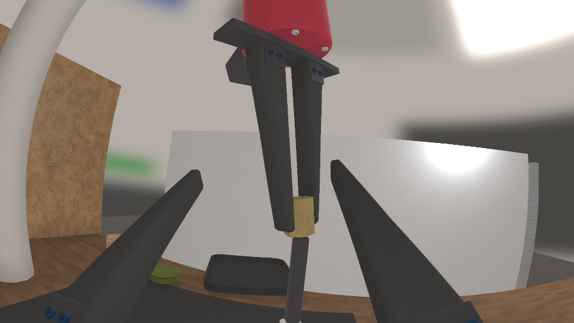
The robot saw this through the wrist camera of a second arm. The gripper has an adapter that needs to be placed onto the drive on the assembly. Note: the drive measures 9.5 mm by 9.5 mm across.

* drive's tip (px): (301, 236)
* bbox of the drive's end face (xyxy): [293, 235, 308, 237]
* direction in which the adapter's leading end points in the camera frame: [0.06, 1.00, -0.01]
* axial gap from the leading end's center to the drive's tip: 2 mm
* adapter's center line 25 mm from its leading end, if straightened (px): (302, 198)
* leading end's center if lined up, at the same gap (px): (301, 233)
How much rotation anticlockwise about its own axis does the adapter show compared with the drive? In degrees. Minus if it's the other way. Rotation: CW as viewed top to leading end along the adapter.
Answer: -1
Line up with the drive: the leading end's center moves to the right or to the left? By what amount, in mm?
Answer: right, 1 mm
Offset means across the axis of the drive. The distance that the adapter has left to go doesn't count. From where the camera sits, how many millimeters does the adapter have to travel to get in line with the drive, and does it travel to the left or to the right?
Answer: 1 mm, to the right
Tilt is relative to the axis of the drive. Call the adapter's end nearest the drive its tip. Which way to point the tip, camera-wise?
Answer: Toward the camera.
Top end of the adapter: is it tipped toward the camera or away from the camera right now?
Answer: toward
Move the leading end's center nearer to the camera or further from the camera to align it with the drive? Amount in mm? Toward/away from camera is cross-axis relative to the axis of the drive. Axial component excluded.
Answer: Hard to tell from this view: somewhere between 8 mm nearer and 9 mm further. A closer look or another angle would help.
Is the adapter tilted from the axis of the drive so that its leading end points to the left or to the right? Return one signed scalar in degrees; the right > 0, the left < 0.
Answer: 8
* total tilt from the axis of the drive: 10 deg
